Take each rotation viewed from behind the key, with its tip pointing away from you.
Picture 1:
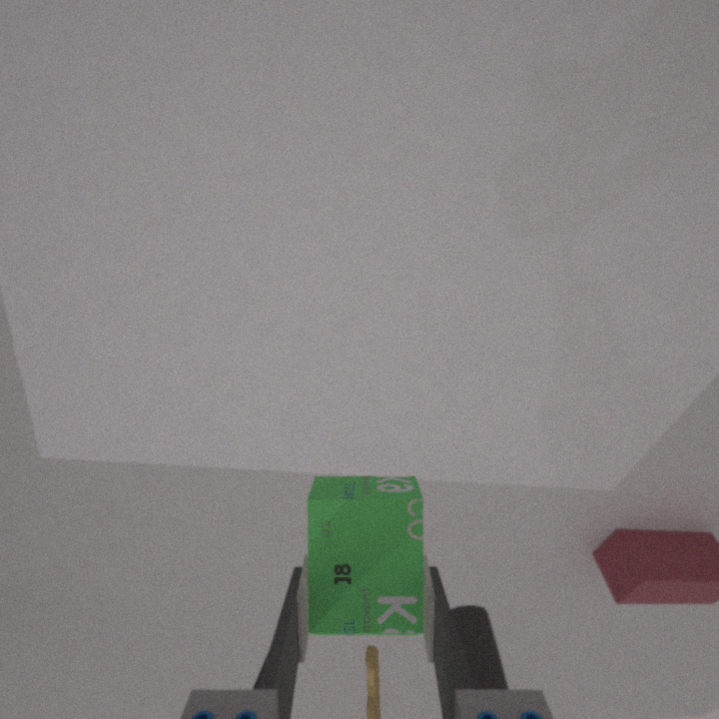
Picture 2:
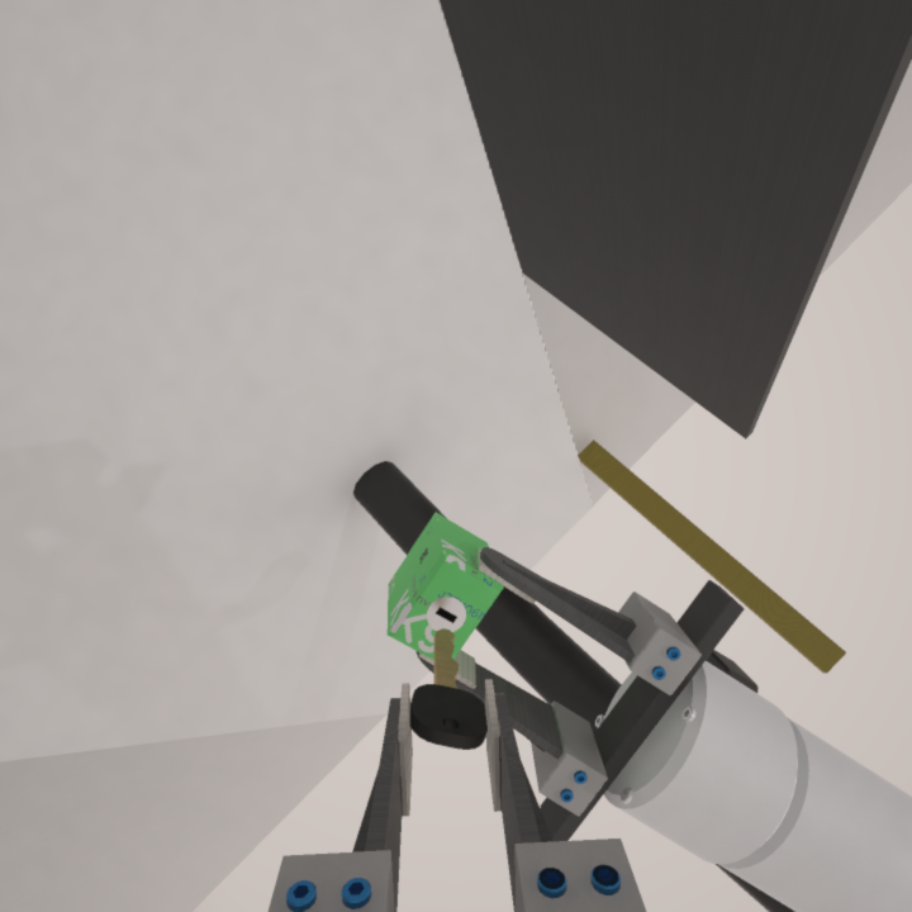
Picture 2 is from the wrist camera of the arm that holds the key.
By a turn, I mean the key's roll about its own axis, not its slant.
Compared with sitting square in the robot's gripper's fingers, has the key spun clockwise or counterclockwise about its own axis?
Clockwise
